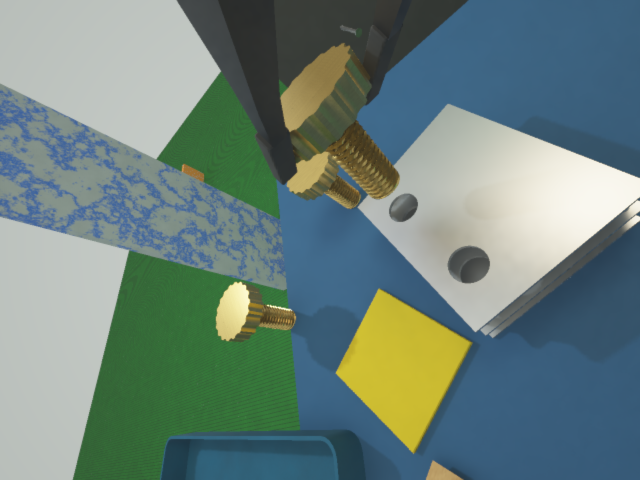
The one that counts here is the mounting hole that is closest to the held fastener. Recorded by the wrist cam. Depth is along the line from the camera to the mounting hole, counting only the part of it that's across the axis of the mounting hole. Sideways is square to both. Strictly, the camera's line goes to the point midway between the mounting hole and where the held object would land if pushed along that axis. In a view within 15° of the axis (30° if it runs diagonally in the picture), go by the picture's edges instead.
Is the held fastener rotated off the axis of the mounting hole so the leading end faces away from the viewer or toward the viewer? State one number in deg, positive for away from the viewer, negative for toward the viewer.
-7.7

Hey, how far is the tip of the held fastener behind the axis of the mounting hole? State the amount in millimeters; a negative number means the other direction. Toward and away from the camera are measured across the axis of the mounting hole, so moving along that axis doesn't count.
-7.1

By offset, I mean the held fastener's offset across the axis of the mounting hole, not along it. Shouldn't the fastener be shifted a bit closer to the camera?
No
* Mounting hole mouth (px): (402, 207)
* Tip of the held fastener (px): (384, 185)
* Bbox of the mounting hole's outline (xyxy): [388, 193, 417, 222]
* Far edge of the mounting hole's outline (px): (394, 199)
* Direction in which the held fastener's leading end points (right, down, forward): [0.64, 0.45, 0.62]
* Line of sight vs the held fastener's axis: 50.8°
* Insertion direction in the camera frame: [0.65, 0.31, 0.69]
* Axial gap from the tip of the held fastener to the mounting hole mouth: 35.3 mm
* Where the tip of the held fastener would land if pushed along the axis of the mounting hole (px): (412, 210)
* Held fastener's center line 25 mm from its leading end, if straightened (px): (358, 161)
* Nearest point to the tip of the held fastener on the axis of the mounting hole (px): (374, 182)
